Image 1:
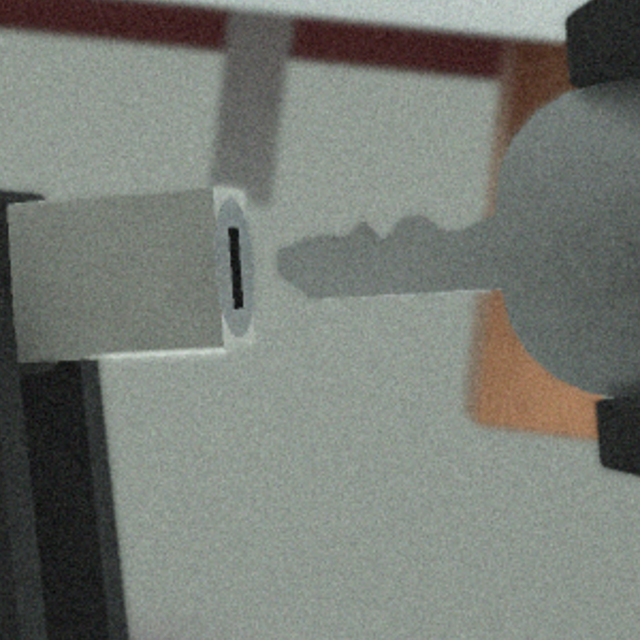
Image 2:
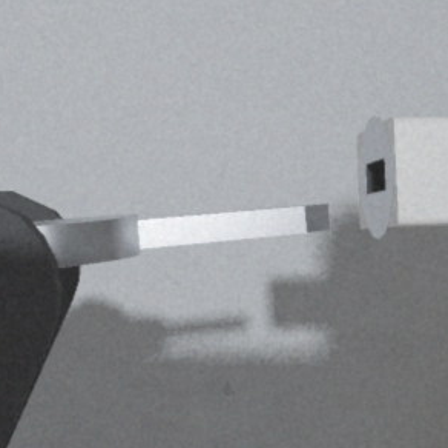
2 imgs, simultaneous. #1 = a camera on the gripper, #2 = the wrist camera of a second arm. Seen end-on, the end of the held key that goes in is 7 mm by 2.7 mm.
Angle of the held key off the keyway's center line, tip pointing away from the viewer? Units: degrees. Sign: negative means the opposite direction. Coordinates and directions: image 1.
3.2
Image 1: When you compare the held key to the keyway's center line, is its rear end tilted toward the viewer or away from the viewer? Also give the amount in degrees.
3.2 degrees toward
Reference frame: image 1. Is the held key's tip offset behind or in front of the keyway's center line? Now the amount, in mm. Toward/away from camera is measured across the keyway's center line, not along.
4.0 mm in front
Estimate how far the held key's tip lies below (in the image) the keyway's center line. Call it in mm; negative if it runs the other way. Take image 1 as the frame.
-0.2
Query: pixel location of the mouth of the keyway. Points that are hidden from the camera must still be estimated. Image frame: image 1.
(235, 267)
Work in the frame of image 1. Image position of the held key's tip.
(281, 262)
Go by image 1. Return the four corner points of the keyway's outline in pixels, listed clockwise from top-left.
(227, 226), (237, 227), (243, 308), (233, 309)
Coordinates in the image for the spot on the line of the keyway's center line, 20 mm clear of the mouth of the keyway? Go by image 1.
(451, 252)
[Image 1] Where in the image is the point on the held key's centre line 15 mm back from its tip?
(449, 251)
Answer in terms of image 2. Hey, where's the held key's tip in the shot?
(326, 216)
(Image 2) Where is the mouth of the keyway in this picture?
(375, 176)
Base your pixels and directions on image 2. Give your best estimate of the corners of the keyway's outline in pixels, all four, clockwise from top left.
(365, 164), (385, 157), (386, 190), (367, 194)
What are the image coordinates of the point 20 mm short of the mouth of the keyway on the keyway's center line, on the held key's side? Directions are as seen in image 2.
(185, 181)
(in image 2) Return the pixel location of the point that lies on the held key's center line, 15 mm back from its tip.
(182, 229)
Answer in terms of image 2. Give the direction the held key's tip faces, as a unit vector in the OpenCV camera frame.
[0.97, -0.08, 0.21]
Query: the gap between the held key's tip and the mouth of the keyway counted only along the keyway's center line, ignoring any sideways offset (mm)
5.4
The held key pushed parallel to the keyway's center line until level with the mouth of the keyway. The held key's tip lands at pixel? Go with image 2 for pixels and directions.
(376, 214)
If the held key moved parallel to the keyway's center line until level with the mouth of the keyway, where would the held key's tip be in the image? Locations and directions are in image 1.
(223, 266)
